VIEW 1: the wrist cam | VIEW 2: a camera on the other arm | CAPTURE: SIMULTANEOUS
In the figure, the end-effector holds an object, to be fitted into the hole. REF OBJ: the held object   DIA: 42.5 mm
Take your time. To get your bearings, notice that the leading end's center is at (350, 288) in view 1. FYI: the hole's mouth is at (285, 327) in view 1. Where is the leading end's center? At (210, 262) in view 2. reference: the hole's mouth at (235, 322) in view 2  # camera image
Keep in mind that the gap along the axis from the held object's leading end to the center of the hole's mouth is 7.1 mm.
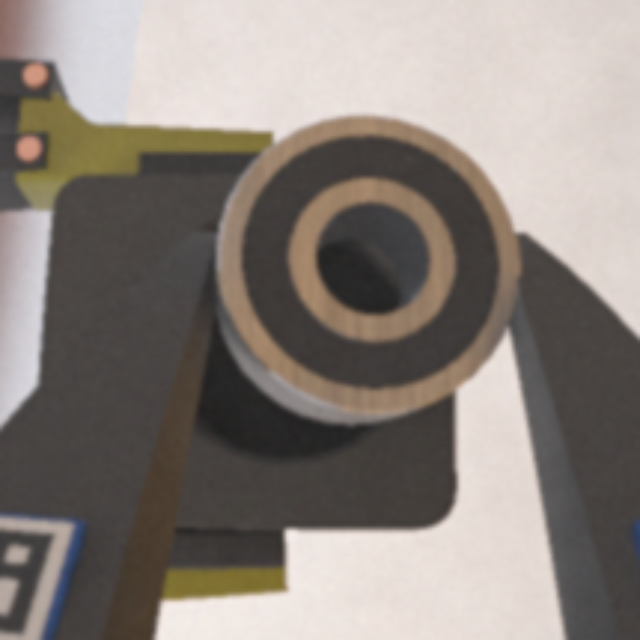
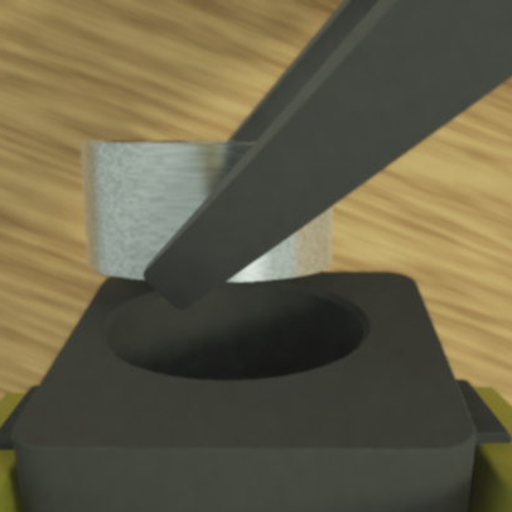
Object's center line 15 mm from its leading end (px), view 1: (366, 266)
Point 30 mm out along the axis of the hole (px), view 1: (267, 286)
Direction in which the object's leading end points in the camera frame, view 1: [-0.16, 0.31, 0.94]
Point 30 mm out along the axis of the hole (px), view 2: (230, 138)
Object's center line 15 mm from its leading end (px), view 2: (209, 174)
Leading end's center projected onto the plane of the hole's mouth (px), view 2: (211, 300)
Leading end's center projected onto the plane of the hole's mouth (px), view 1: (351, 298)
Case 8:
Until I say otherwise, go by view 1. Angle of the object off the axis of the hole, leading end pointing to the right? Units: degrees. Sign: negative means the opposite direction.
-9.3
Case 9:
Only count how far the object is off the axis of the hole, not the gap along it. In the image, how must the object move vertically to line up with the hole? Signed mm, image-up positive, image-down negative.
-5 mm
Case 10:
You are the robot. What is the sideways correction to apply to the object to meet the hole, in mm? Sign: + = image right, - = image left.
-11 mm
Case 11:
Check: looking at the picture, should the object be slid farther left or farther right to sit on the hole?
Farther left
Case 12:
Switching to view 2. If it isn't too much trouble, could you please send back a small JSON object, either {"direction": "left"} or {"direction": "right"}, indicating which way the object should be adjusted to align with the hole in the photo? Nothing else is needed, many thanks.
{"direction": "right"}
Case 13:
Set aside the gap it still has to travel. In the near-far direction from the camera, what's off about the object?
It's too far from the camera.
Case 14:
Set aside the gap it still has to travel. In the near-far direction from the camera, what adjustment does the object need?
Move it nearer the camera.
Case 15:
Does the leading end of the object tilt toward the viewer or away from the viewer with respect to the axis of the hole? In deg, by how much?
9.3° toward
